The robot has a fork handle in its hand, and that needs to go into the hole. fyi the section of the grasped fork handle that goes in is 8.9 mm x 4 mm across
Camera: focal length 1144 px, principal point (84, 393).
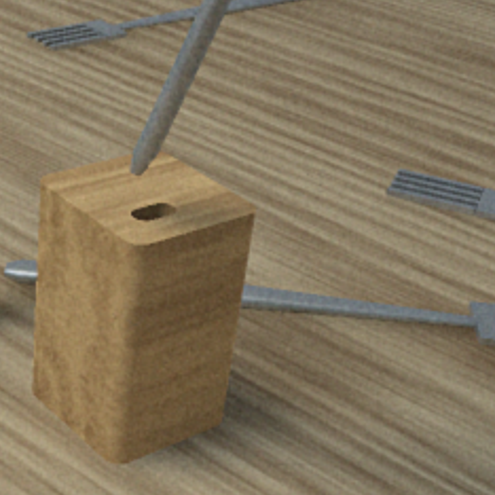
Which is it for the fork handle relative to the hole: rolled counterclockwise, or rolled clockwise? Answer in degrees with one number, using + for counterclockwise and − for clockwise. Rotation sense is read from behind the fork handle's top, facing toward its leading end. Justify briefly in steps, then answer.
Across its leading end, its midline runs from (131, 167) to (142, 173)
Matched to the hole, that would run from (133, 167) to (140, 174)
So it's rolled about 36° counterclockwise
Final answer: 36

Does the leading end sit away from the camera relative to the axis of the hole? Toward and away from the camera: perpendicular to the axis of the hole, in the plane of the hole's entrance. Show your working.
Leading end at (137, 170), hole at (153, 211)
Gap along the axis ≈ 9.5 mm
Pushed straight in, it lands at (133, 215)
Its miss has a component of 5.2 px toward the camera
Scale that way ≈ 2.27 px/mm
Offset = 5.2 / 2.27 = 2.3 mm
Final answer: no

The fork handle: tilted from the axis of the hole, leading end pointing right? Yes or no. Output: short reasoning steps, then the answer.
Leading end at (137, 170)
30 mm back along its center line: (205, 25)
If it were straight, that would be at (151, 14)
The difference has a component of 54.8 px right
At about 5.61 px/mm, that's 54.8 / 5.61 = 9.8 mm
Its top leans asin(9.8 / 30) = 19° that way, so its leading end points left
Final answer: no

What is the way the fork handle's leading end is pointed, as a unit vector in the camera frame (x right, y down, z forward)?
[-0.39, 0.77, 0.51]

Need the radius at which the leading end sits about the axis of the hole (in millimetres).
4.7 mm
